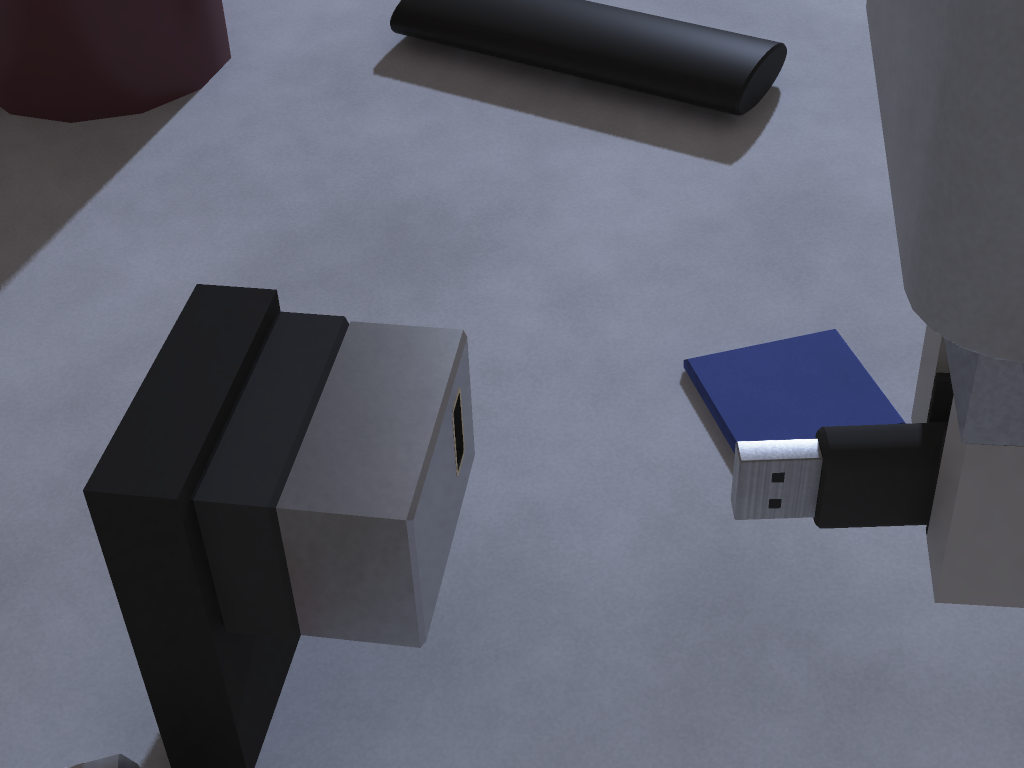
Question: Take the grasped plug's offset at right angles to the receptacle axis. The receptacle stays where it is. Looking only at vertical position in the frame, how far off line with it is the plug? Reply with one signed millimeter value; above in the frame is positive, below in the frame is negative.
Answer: -4 mm
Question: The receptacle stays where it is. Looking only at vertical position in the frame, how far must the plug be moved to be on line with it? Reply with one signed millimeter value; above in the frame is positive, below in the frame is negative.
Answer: +4 mm
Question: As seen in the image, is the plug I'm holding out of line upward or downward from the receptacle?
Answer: downward
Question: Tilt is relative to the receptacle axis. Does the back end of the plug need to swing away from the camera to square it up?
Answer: No
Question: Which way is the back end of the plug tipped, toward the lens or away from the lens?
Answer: Away from the lens
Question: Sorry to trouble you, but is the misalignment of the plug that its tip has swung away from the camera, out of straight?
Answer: No
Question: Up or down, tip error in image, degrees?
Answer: Down 7°
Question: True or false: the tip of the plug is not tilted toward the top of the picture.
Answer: True
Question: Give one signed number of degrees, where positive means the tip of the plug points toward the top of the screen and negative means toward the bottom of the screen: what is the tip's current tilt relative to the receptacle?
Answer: -7
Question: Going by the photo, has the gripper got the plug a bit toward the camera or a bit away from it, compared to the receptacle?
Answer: A bit toward the camera, 6 mm.
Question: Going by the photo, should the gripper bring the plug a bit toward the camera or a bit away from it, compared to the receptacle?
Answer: A bit away from the camera, 6 mm.
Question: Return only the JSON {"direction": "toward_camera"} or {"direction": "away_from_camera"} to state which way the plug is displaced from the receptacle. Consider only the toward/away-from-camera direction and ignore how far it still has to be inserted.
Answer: {"direction": "toward_camera"}
